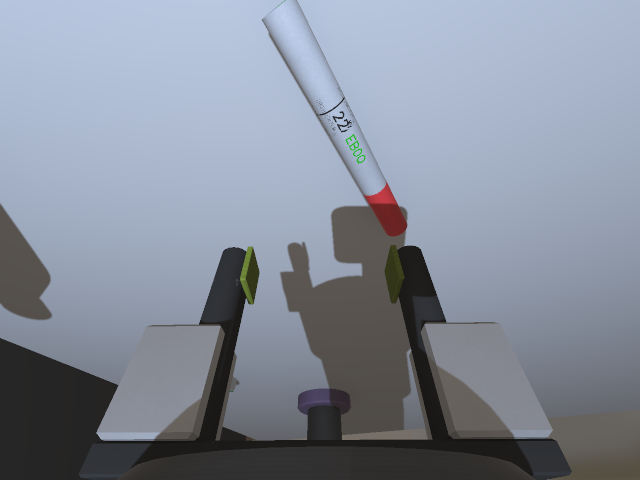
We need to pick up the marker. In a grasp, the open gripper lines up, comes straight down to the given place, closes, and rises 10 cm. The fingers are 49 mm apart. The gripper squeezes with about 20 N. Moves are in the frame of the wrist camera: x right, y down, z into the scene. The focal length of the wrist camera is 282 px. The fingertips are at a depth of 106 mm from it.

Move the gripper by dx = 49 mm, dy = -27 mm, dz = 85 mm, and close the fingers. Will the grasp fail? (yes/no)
no
